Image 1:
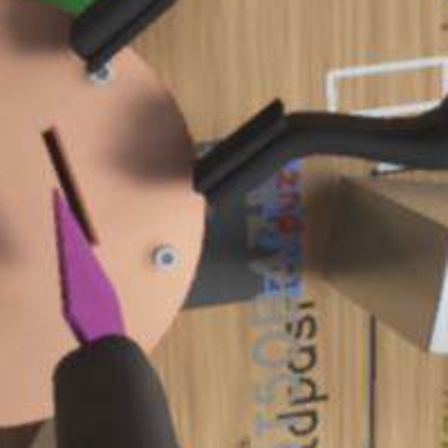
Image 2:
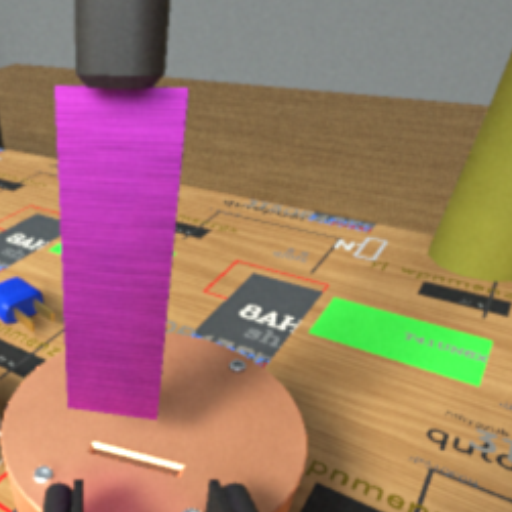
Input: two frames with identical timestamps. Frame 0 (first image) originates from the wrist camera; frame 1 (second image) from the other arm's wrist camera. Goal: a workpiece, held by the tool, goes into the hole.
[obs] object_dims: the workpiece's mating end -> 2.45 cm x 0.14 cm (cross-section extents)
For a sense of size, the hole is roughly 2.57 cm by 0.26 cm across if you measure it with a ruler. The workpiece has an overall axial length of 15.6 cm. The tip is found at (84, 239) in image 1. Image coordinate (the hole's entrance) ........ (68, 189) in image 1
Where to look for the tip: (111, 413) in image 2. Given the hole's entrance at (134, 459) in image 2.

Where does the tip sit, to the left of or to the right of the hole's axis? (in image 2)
Left
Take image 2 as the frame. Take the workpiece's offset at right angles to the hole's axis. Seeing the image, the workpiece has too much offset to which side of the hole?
The left
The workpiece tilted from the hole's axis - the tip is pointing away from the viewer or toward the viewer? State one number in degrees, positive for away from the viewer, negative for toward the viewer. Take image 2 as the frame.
-8
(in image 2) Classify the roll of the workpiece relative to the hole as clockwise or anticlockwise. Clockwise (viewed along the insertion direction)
Anticlockwise
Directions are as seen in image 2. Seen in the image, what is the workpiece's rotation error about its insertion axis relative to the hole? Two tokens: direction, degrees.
anticlockwise 9
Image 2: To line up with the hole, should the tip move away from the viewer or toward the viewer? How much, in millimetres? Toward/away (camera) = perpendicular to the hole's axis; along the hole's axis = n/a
4 mm toward
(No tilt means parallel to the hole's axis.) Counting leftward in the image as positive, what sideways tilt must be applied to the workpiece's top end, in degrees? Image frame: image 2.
2°
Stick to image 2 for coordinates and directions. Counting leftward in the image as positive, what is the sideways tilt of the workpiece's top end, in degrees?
-2°
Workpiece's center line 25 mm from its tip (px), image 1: (90, 278)
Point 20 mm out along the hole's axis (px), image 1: (86, 209)
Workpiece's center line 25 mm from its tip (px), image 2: (114, 328)
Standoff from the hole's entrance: 14 mm
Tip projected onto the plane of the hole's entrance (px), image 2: (112, 448)
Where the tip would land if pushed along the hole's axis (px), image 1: (72, 224)
